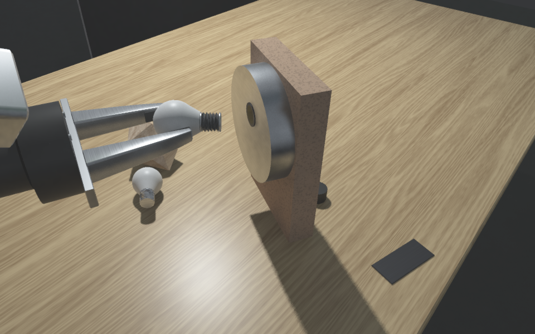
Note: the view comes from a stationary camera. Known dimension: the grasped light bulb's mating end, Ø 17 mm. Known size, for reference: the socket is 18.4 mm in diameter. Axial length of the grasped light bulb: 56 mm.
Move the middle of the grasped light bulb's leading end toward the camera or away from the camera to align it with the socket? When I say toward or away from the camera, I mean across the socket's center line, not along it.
away

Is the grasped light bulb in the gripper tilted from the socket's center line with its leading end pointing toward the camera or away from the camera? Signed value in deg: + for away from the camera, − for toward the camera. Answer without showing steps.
-17

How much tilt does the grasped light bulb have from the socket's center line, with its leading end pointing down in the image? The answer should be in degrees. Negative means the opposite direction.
11
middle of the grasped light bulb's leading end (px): (220, 122)
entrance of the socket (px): (250, 114)
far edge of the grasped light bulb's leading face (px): (221, 122)
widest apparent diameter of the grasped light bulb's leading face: 18 px
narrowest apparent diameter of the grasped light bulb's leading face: 1 px
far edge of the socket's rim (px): (247, 115)
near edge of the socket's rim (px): (252, 114)
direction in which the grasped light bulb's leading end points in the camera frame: [1.00, 0.01, 0.03]
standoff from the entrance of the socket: 41.5 mm
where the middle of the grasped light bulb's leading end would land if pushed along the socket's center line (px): (266, 113)
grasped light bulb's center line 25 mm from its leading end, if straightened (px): (191, 127)
